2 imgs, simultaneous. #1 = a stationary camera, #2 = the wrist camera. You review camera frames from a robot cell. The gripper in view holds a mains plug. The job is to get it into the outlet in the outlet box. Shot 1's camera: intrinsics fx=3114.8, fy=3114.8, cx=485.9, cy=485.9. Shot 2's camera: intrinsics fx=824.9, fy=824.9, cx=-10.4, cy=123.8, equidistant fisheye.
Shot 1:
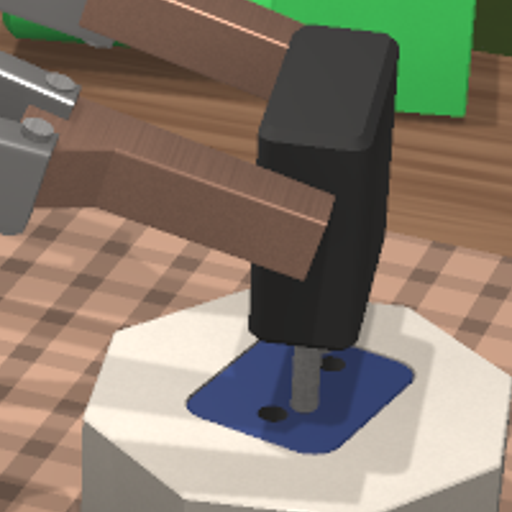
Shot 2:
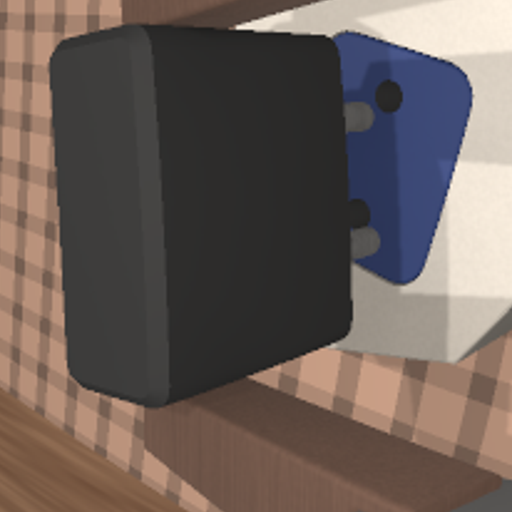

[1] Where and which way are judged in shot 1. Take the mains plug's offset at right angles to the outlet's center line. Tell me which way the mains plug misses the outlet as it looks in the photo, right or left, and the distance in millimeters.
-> Right, 1.6 millimeters
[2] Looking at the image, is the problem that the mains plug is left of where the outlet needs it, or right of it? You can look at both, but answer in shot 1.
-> It's right of it.
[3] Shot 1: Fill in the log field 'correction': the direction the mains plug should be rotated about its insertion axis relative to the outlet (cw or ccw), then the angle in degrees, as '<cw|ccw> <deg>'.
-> cw 21.7
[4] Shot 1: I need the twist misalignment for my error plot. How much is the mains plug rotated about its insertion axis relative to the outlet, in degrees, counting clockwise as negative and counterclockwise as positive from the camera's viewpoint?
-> 21.7°
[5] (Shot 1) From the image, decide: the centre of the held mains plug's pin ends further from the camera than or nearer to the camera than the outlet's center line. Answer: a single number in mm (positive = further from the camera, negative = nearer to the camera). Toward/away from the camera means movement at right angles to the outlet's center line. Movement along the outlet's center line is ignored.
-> 3.2
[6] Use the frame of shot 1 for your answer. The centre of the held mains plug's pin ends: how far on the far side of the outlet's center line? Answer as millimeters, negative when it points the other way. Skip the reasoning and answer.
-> 3.2
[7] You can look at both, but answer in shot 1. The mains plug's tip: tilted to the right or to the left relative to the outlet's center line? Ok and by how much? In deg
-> 0.0°
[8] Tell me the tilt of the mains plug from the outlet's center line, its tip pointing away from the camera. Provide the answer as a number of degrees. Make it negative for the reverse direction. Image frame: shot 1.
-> 0.0
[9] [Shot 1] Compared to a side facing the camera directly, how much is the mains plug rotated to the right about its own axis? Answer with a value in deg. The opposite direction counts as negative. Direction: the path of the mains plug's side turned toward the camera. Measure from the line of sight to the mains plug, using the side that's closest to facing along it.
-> -6.3
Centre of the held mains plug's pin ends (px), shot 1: [312, 378]
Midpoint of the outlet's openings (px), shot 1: [302, 388]
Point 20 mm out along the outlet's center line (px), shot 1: [308, 281]
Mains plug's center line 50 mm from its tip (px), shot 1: [330, 102]
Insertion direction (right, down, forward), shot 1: [-0.08, 0.84, 0.54]
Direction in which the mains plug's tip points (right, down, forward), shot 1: [-0.08, 0.84, 0.54]
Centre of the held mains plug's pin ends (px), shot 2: [367, 178]
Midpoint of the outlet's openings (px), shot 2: [373, 156]
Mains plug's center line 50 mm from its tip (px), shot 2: [125, 216]
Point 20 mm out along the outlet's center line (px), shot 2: [296, 166]
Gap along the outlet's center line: 0.2 mm
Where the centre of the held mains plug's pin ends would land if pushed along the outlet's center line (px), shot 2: [367, 178]
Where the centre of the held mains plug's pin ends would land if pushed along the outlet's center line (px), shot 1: [312, 379]
